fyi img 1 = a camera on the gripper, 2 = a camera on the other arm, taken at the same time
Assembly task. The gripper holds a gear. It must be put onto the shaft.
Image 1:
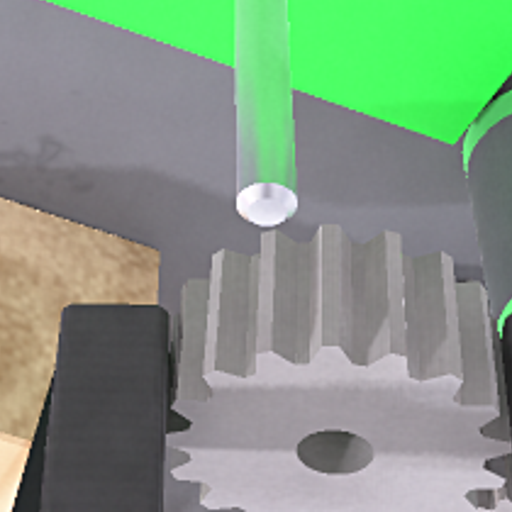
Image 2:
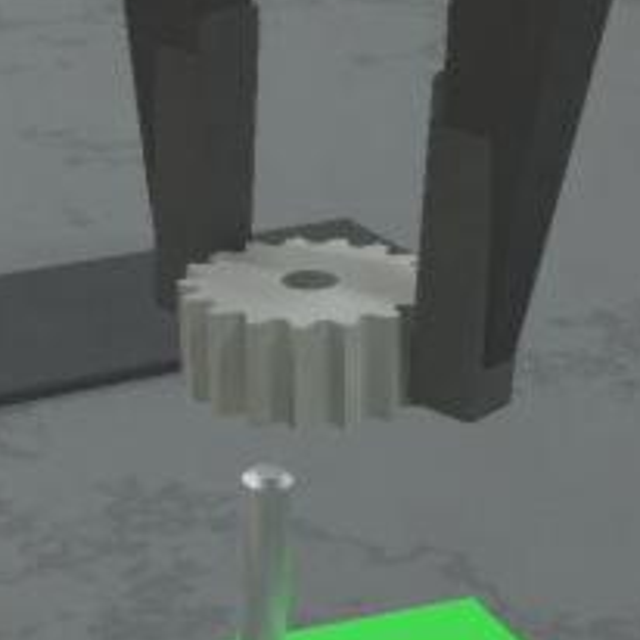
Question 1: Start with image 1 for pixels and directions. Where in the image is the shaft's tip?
(267, 212)

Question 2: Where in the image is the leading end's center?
(334, 330)

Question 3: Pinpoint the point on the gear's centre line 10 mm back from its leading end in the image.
(335, 441)

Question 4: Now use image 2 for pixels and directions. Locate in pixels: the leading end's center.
(310, 380)

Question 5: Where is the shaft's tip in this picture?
(268, 471)

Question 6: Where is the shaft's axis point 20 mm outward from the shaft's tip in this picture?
(275, 298)

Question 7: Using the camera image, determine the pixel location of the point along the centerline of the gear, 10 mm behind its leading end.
(309, 289)

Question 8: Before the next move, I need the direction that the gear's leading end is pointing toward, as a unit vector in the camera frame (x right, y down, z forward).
[0.00, 0.85, 0.53]

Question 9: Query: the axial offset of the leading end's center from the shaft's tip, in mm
12.5 mm

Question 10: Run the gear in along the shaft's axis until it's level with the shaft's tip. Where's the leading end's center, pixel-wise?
(304, 487)

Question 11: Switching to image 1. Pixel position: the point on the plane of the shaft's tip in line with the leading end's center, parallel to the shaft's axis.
(326, 214)

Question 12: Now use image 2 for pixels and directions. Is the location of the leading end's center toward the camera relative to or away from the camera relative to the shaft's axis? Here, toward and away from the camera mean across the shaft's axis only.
toward

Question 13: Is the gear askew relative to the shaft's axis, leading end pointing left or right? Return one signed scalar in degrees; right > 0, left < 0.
3

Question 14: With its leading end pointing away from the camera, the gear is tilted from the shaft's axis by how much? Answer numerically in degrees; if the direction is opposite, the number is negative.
-1

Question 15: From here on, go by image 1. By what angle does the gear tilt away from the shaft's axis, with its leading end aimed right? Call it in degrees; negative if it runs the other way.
3

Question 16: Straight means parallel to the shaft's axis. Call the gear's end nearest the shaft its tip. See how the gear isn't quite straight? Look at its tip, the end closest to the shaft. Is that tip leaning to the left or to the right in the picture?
Right

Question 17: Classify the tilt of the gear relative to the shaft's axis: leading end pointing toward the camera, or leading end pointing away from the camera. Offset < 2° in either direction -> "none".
none

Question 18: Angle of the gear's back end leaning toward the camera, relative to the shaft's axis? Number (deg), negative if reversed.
-1
